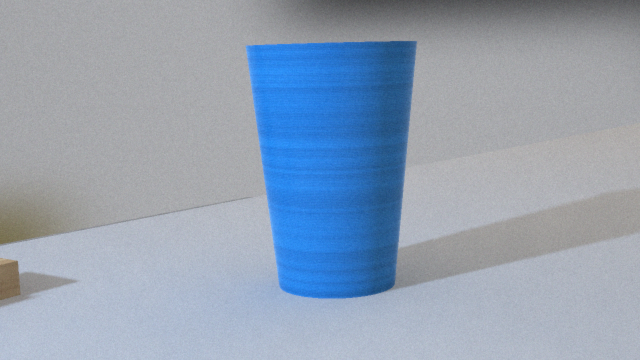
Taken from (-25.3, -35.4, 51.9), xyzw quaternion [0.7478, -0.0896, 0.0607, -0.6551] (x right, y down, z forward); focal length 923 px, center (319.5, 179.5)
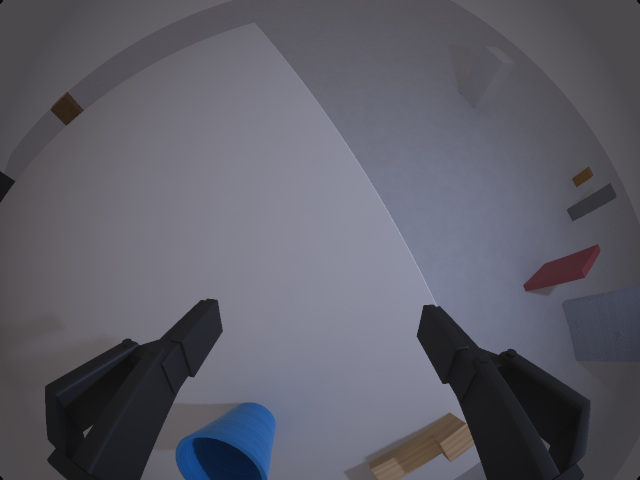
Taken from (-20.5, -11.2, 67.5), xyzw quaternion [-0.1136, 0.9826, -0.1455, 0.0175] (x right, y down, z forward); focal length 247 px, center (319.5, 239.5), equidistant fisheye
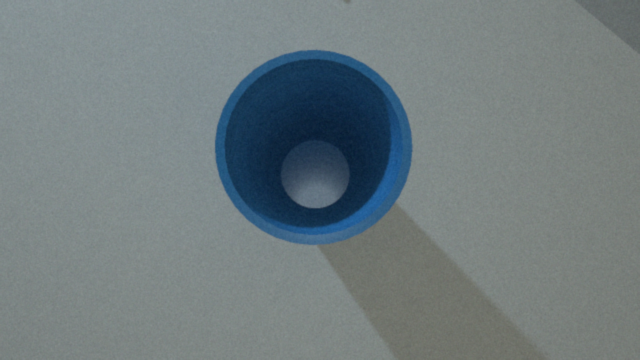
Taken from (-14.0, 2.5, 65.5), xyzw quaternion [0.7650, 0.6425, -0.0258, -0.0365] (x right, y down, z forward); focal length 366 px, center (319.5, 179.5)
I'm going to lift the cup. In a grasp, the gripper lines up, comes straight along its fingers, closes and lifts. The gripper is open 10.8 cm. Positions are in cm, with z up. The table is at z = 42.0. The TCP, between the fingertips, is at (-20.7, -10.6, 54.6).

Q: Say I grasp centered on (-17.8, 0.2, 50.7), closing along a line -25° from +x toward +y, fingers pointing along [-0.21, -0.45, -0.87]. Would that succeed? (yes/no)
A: yes
